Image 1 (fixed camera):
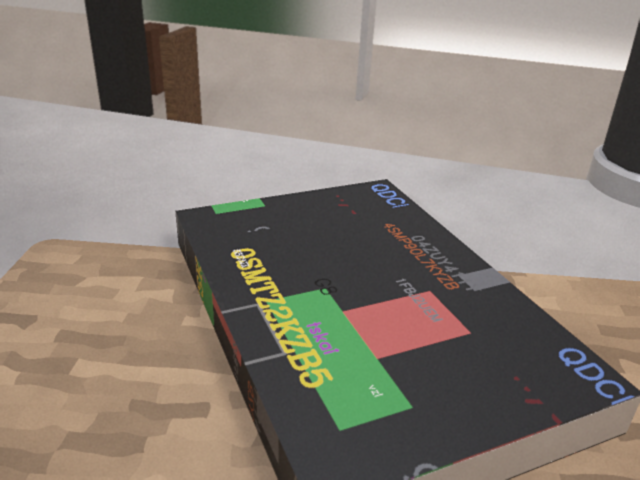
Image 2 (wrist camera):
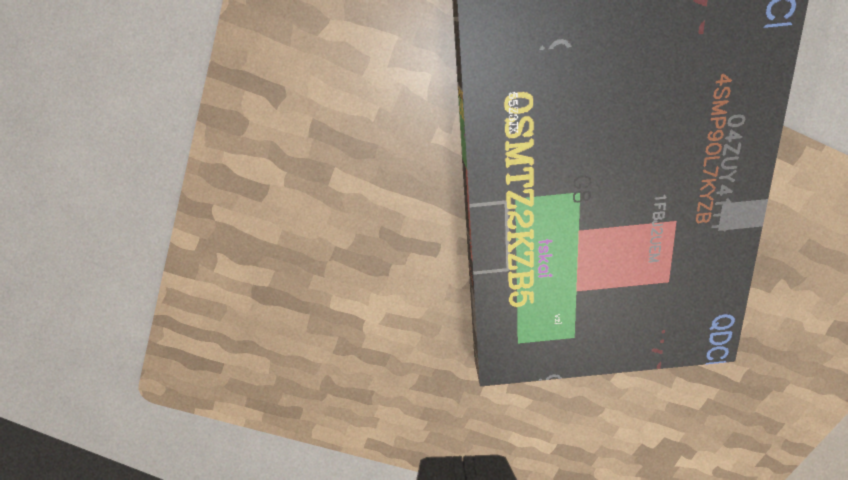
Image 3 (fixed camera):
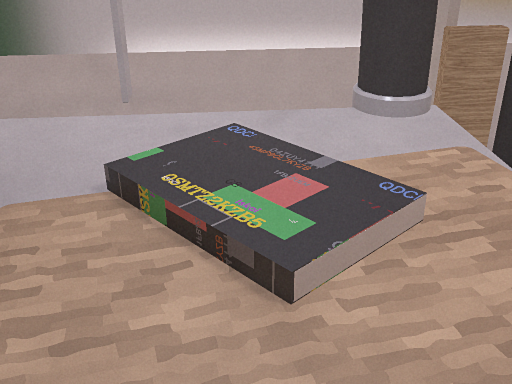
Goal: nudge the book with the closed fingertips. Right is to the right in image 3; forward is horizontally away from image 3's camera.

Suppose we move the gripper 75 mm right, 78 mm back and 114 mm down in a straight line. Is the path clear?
Yes.
